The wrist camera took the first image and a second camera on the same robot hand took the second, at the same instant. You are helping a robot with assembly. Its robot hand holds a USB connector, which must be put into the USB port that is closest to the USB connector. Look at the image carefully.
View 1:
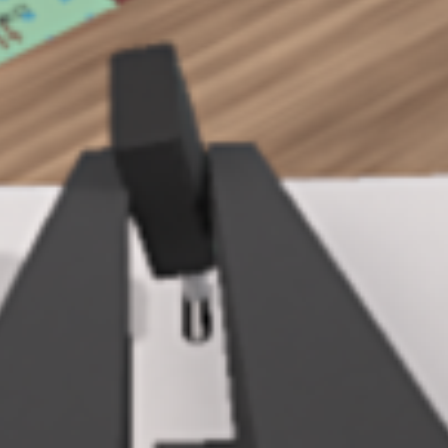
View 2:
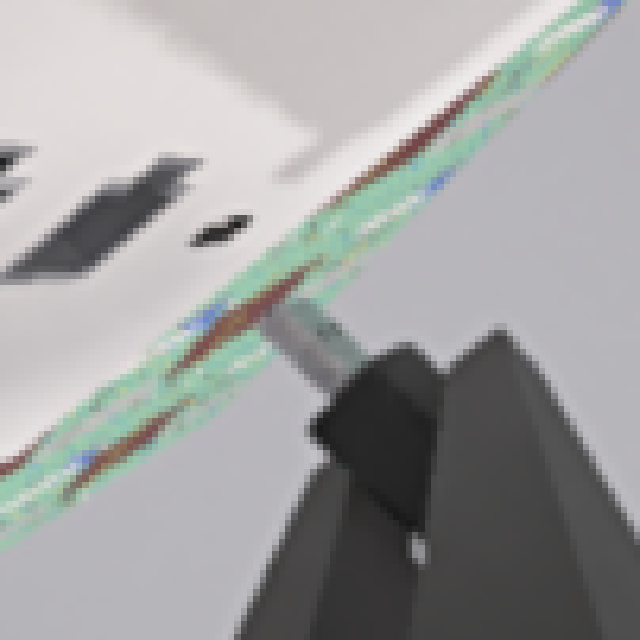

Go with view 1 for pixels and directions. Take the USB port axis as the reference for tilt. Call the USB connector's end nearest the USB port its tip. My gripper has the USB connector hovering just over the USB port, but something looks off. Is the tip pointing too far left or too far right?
Too far right.
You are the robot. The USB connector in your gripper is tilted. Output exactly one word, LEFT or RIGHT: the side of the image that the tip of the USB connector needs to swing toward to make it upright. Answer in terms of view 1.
LEFT
